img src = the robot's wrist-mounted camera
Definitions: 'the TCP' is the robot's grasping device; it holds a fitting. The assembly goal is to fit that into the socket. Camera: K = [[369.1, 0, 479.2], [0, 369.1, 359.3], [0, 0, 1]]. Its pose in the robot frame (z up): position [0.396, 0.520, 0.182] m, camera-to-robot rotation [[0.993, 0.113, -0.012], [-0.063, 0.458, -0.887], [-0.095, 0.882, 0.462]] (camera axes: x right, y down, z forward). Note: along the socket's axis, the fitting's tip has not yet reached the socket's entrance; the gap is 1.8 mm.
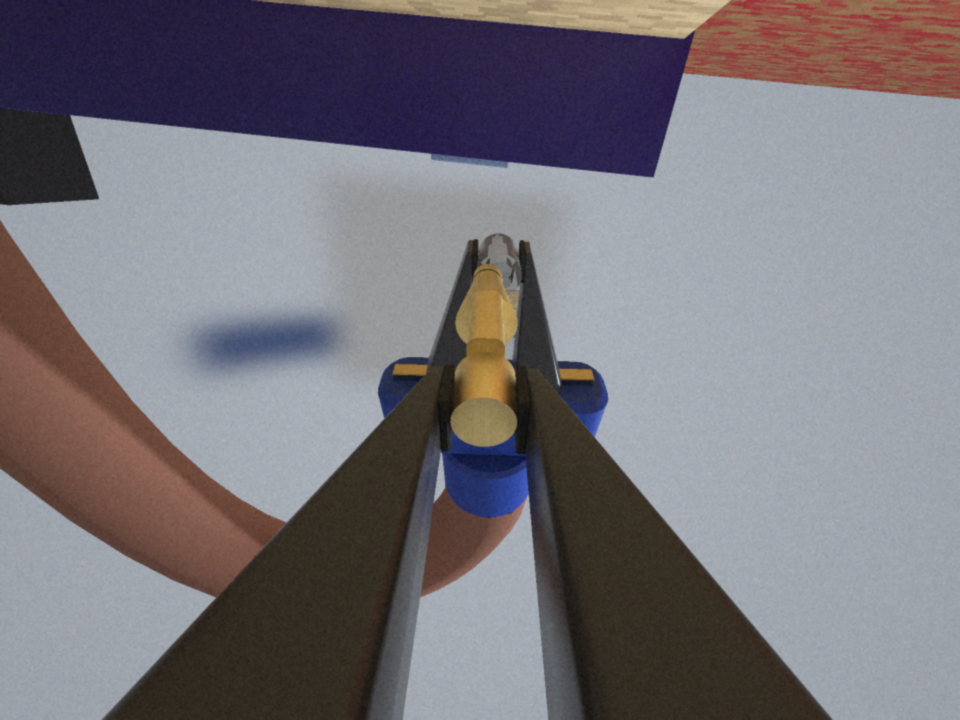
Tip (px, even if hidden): (487, 277)
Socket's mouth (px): (498, 276)
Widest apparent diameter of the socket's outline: 29 px
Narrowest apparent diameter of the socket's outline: 28 px
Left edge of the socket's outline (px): (484, 276)
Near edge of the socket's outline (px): (498, 262)
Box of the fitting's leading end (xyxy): [474, 264, 501, 290]
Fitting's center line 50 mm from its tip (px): (486, 332)
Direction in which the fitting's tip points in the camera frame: [0.03, -0.55, 0.84]
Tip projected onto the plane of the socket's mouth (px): (487, 276)

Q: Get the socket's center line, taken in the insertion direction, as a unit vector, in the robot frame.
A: [-0.04, -0.99, -0.10]

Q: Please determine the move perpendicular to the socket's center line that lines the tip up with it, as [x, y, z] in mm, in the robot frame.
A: [4.9, -0.2, -0.4]

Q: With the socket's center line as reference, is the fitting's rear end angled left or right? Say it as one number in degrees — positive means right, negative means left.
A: 0.0

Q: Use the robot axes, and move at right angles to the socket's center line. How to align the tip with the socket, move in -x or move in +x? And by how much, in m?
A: +x, 0.0049 m

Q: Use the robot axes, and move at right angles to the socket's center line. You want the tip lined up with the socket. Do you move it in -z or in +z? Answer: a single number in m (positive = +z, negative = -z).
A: -0.0004

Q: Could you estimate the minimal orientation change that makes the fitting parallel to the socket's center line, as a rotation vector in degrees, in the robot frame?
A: [0, 0, 0]
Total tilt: 0.0 degrees
